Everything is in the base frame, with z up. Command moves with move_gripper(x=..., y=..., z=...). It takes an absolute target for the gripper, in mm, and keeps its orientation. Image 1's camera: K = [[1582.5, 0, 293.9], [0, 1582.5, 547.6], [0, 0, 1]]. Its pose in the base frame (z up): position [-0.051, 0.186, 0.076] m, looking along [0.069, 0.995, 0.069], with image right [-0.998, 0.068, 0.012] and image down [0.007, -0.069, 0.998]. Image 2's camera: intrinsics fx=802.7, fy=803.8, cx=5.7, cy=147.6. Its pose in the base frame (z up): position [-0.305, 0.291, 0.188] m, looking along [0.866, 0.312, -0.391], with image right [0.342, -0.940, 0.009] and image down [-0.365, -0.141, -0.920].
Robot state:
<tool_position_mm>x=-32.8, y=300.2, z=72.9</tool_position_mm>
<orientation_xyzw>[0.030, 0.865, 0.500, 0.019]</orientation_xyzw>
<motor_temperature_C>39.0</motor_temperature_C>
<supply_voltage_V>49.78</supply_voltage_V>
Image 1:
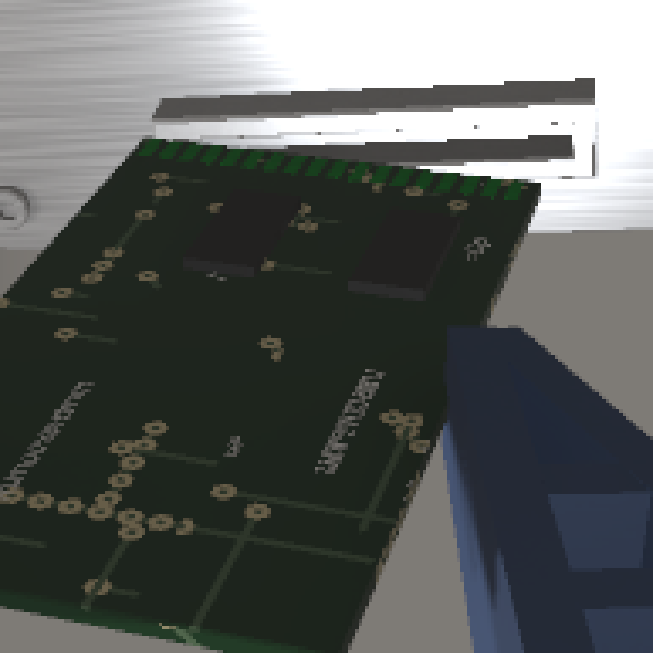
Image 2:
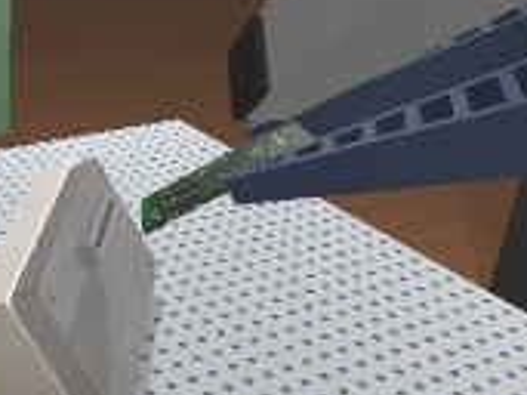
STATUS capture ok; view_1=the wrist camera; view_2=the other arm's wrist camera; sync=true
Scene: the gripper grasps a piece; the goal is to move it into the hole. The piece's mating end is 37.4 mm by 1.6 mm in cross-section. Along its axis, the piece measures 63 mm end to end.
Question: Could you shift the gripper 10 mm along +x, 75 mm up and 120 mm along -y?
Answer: move_gripper(x=-22.8, y=180.2, z=147.9)
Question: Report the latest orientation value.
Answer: [0.030, 0.865, 0.500, 0.019]
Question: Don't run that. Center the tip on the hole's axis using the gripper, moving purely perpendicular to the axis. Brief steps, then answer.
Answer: Now at x=-32.8, y=300.2, z=72.9
Move by x=-1.9, y=1.8, z=3.2
x: -32.8 - 1.9 = -34.7
y: 300.2 + 1.8 = 302.0
z: 72.9 + 3.2 = 76.1
Answer: move_gripper(x=-34.7, y=302.0, z=76.1)
